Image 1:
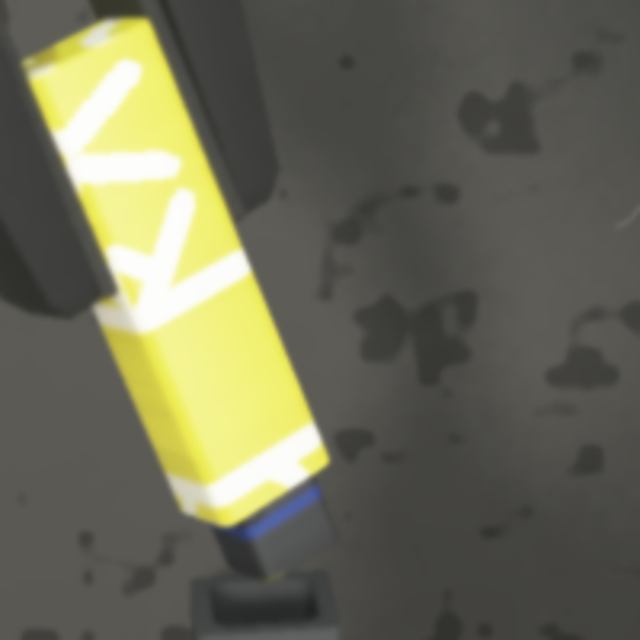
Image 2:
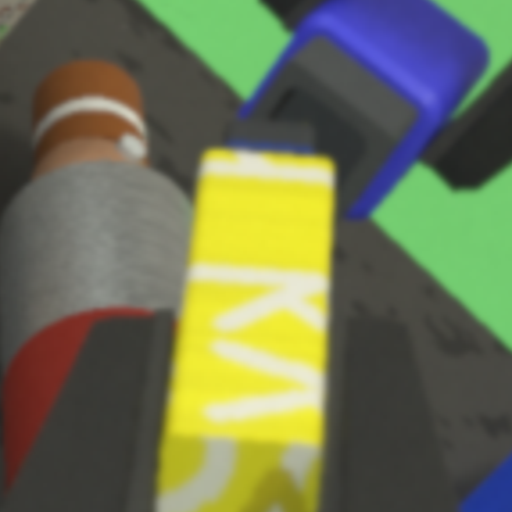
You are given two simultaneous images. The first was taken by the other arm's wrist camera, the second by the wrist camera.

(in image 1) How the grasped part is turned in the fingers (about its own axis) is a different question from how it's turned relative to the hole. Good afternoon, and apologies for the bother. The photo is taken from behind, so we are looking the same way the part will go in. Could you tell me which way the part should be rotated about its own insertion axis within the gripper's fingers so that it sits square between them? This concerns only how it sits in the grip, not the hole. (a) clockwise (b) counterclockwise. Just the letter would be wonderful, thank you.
b

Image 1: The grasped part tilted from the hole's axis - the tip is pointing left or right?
Right

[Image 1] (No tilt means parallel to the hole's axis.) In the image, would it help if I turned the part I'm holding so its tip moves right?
No

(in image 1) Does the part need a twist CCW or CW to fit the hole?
It needs a 27° twist CW.

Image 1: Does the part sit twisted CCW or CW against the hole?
It sits twisted 27° CCW.

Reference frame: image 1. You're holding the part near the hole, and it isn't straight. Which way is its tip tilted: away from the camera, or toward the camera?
away

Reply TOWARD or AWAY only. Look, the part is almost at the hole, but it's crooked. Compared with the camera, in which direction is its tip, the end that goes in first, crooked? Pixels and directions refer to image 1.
AWAY

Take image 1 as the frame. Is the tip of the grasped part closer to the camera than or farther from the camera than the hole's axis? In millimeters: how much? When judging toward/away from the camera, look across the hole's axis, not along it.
1.1 mm farther

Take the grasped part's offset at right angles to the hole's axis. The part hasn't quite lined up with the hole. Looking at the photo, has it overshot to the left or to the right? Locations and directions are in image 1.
It has overshot to the right.

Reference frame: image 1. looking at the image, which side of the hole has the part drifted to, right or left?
right
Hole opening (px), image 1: (263, 602)
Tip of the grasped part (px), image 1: (284, 554)
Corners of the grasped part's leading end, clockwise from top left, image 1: (225, 569), (297, 522), (344, 538), (271, 586)
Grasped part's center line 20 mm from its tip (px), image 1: (183, 315)
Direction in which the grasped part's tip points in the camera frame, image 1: [0.35, 0.89, 0.31]
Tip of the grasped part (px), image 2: (268, 158)
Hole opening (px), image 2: (306, 148)
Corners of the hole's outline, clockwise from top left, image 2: (293, 80), (373, 142), (319, 216), (240, 154)
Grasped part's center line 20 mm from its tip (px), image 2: (255, 303)
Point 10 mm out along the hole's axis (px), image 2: (262, 191)
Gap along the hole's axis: 3.3 mm
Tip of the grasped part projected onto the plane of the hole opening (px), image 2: (282, 144)
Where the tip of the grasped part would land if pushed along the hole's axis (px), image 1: (285, 595)

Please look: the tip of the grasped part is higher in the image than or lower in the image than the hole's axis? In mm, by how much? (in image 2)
0.1 mm higher

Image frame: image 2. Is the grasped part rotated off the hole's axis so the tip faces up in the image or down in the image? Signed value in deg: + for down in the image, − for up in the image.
-11
